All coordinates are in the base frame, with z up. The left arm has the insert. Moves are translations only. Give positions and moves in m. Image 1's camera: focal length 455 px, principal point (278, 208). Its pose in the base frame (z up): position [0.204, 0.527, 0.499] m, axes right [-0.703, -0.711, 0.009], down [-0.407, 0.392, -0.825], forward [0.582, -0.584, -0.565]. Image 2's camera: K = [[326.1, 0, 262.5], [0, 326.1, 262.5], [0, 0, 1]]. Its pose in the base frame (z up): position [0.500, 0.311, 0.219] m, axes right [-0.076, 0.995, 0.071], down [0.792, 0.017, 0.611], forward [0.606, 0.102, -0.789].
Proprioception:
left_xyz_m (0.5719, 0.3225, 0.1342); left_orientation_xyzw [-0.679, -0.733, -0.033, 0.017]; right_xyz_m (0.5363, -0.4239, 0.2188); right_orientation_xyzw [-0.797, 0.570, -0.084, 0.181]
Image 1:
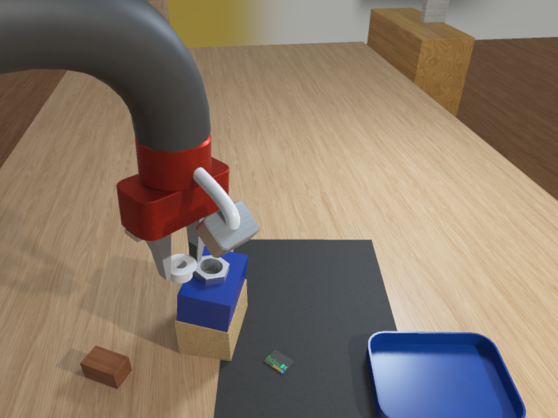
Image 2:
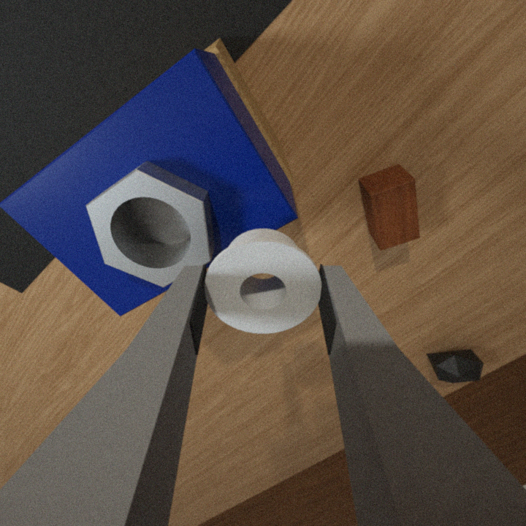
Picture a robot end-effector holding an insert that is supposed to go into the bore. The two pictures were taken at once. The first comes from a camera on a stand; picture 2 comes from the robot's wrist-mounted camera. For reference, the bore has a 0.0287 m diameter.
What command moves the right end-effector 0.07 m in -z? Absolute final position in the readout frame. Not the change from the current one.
(0.5363, -0.4239, 0.1488)
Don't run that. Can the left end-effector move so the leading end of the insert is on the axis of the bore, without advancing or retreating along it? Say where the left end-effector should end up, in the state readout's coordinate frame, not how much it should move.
(0.5652, 0.2816, 0.1302)
